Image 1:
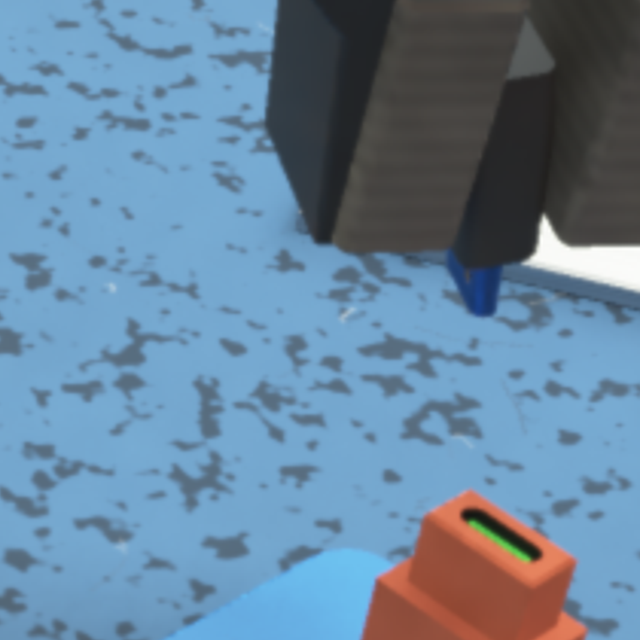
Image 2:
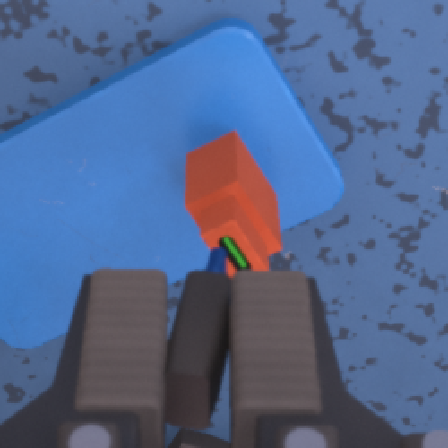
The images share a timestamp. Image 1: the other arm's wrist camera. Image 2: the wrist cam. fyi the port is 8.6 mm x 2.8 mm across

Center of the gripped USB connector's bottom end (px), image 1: (471, 288)
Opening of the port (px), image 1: (501, 534)
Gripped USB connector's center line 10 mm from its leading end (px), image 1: (481, 195)
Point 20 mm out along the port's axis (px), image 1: (556, 344)
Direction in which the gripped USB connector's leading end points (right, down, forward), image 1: [0.05, 0.67, 0.74]
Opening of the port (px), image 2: (235, 255)
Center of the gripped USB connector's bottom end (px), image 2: (218, 267)
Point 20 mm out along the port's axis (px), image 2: (238, 334)
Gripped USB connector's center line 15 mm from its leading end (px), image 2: (200, 342)
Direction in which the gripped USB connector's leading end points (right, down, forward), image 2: [0.19, -0.52, 0.84]
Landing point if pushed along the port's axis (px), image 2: (217, 199)
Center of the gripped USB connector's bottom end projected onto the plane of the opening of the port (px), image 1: (427, 459)
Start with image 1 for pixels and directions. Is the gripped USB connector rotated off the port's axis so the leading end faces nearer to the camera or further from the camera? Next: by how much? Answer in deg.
Further, 10.4 degrees
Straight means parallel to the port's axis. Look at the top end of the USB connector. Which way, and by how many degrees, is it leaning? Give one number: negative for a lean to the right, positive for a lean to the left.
+5.6°
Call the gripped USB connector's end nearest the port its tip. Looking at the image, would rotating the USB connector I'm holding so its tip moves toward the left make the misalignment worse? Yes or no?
No
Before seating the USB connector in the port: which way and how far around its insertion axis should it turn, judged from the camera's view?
counterclockwise 30.5°
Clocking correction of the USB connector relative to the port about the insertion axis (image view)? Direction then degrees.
CCW 30.5 deg
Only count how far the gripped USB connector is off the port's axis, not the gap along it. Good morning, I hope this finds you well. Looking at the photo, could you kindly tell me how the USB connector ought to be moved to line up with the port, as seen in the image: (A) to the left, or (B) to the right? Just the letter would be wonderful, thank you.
B
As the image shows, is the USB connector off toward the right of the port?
No
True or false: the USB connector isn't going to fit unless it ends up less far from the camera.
True
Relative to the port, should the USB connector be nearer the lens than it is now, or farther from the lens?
Nearer
